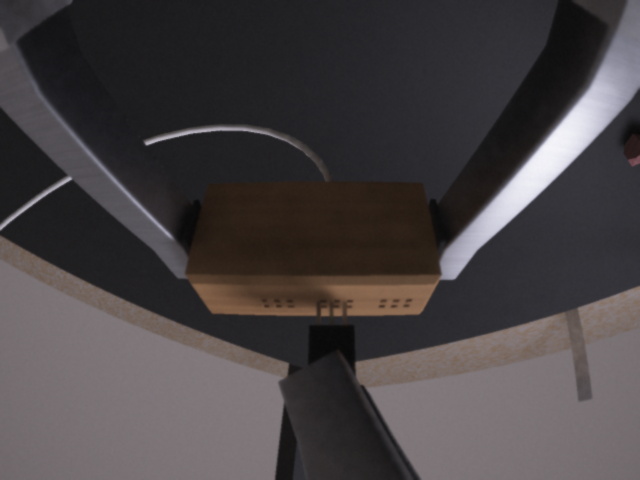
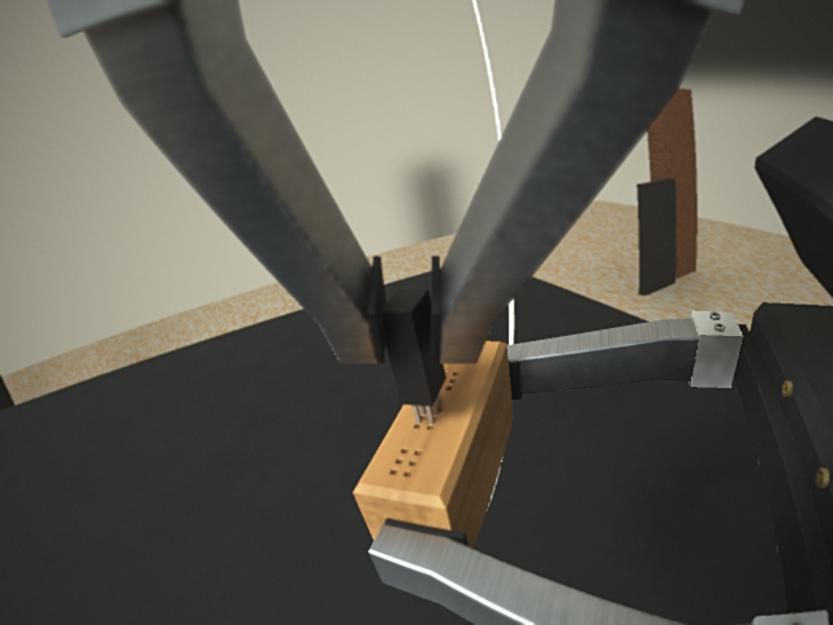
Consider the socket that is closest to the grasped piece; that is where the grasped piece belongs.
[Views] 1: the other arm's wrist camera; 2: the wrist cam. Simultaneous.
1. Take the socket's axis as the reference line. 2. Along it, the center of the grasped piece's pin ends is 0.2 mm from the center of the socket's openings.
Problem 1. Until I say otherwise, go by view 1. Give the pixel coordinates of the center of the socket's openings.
(336, 304)
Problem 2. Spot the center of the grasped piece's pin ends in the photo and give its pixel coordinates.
(331, 304)
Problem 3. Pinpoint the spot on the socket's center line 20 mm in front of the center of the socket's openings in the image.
(337, 376)
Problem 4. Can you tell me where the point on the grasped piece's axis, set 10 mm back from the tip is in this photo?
(331, 339)
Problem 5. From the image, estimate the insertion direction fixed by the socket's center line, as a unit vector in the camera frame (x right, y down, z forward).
[0.00, -0.83, 0.56]
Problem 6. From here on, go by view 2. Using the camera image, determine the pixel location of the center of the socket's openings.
(428, 417)
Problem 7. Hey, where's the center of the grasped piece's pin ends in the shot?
(430, 413)
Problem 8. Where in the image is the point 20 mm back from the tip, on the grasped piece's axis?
(414, 348)
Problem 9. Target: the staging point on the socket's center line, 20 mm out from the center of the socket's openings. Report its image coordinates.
(414, 352)
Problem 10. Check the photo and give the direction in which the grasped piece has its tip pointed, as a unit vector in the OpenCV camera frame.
[0.18, 0.87, 0.46]
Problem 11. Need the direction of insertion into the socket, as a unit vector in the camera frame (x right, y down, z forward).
[0.17, 0.87, 0.46]
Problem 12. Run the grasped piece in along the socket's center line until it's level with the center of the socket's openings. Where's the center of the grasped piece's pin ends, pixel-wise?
(430, 414)
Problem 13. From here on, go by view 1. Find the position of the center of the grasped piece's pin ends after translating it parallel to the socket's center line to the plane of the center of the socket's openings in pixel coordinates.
(331, 304)
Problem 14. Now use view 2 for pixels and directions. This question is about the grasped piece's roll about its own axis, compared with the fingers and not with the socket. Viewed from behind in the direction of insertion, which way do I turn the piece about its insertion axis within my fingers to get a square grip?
Anticlockwise
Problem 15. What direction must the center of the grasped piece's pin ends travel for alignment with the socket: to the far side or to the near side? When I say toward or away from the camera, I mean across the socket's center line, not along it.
near side
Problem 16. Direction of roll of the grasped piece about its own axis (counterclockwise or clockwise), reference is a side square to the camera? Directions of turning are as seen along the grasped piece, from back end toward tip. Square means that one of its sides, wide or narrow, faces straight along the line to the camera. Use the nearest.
clockwise
